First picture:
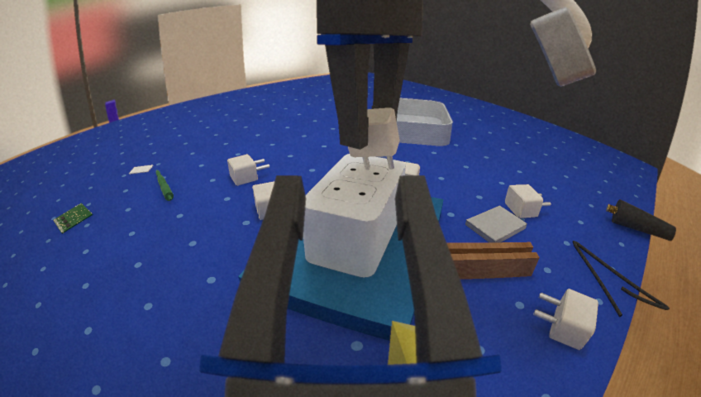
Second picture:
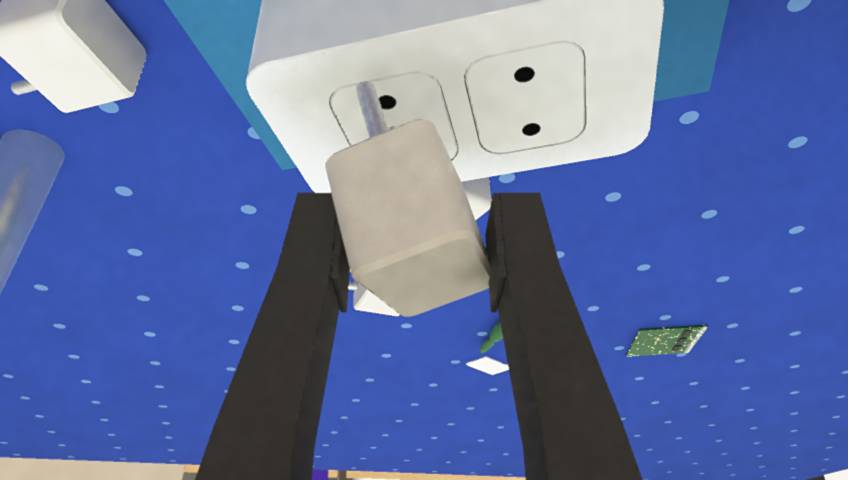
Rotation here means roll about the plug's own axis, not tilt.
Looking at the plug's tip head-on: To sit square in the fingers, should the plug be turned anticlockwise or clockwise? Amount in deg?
Anticlockwise, 16°
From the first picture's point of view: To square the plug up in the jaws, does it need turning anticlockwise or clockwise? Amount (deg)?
Clockwise, 16°
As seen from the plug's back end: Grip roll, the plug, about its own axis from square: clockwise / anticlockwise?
Anticlockwise
